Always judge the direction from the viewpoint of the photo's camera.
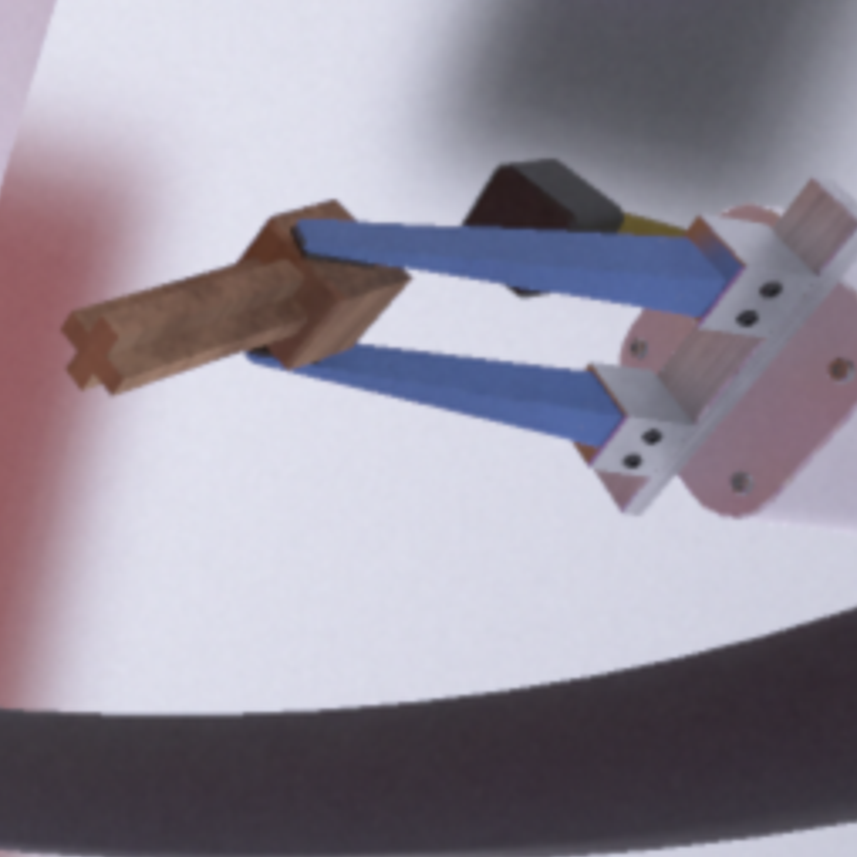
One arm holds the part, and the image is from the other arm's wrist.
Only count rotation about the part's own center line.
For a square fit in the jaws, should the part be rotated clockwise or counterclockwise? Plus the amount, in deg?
counterclockwise, 9 degrees
